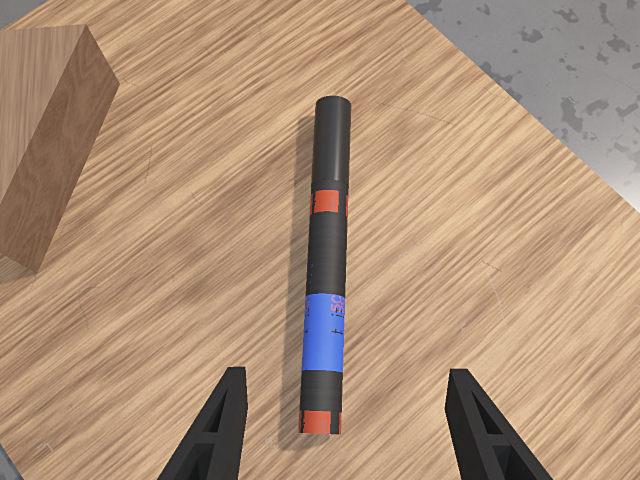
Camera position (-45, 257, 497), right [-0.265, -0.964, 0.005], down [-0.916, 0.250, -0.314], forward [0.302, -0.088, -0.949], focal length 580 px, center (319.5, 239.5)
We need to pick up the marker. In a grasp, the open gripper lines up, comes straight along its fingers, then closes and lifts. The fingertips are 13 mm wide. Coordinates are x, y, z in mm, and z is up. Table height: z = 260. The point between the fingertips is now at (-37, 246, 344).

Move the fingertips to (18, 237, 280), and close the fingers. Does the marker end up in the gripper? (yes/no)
no

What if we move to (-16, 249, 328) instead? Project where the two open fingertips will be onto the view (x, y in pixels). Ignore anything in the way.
(226, 323) and (401, 324)

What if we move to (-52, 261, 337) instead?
(206, 466) and (406, 467)

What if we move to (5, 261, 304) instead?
(190, 287) and (341, 288)

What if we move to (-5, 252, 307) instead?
(223, 305) and (376, 306)

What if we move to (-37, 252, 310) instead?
(241, 400) and (406, 401)

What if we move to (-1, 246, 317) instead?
(231, 284) and (391, 285)
